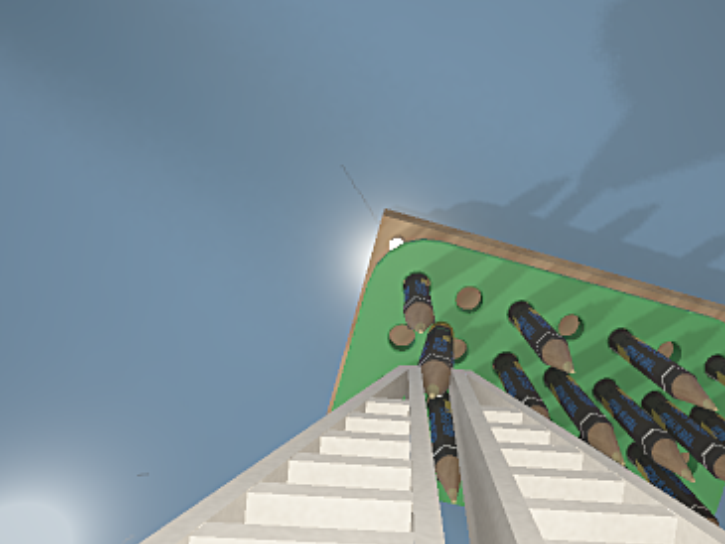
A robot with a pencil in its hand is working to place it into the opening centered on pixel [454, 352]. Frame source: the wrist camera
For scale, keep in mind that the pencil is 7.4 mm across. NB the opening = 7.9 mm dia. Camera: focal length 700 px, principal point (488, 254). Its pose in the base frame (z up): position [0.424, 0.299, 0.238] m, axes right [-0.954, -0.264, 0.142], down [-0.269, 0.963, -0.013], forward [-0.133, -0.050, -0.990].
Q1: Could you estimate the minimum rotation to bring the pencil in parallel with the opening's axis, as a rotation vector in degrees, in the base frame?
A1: [-4, -5, 1]
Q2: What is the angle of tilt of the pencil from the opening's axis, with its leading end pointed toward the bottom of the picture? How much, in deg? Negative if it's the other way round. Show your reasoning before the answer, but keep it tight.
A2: Leading end at (441, 333)
50 mm back along its center line: (437, 358)
If it were straight, that would be at (451, 379)
The difference has a component of 21.6 px toward the top of the picture
At about 4.46 px/mm, that's 21.6 / 4.46 = 4.8 mm
Its back end leans asin(4.8 / 50) = 6° that way, so its leading end points toward the bottom of the picture
Final answer: 6
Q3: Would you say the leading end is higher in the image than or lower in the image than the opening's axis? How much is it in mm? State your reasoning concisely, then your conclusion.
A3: Leading end at (441, 333), opening at (454, 352)
Gap along the axis ≈ 3.4 mm
Pushed straight in, it lands at (440, 331)
Its miss has a component of 21.3 px toward the top of the picture
Scale that way ≈ 3.32 px/mm
Offset = 21.3 / 3.32 = 6.4 mm
Final answer: 6.4 mm higher
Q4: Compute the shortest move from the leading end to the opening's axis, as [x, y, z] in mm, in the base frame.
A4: [-5.8, 5.0, -0.5]
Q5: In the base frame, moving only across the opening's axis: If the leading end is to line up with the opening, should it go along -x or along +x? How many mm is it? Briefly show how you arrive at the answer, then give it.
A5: Move right ≈ 4.2 mm, along [-0.96, -0.28, 0.03]
Move toward the bottom of the picture ≈ 6.4 mm, along [-0.28, 0.95, -0.10]
x: 4.2 × -0.96 + 6.4 × -0.28 = -5.8 mm
Final answer: 5.8 mm -x
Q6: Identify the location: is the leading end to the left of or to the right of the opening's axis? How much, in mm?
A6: 4.2 mm left
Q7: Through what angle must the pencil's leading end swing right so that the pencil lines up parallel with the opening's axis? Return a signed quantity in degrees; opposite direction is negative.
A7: -3
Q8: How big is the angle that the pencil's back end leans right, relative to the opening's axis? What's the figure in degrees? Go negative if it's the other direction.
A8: -3
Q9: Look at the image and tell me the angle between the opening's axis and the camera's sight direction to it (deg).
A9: 14
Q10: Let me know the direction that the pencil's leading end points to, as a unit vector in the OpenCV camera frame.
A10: [-0.05, 0.00, 1.00]
